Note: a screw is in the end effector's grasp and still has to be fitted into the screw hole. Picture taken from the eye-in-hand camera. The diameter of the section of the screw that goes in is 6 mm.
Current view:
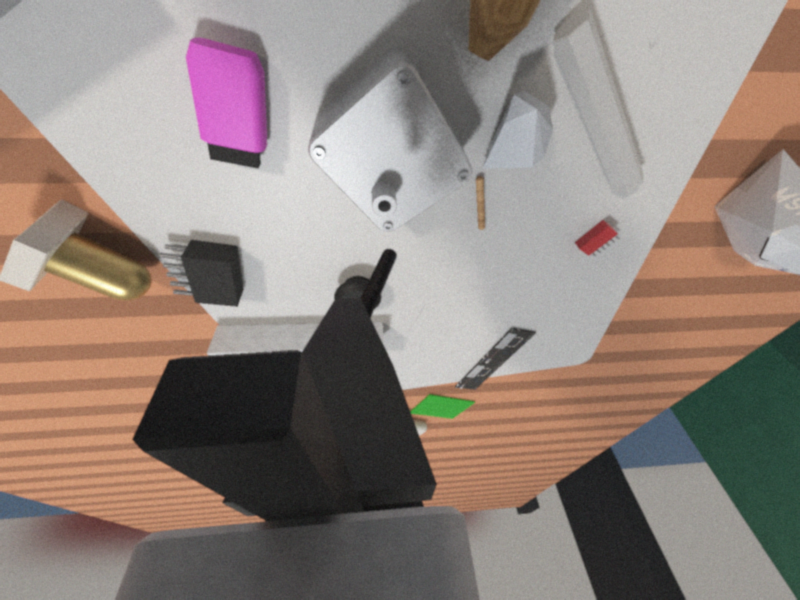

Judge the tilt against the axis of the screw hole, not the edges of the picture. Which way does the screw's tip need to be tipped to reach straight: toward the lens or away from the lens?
Toward the lens, by 5.2°.

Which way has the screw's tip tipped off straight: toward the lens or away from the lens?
Away from the lens, by 5.2°.

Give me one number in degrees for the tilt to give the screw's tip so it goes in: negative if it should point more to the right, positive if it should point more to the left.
+18.3°

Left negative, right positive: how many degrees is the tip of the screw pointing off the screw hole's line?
18.3°
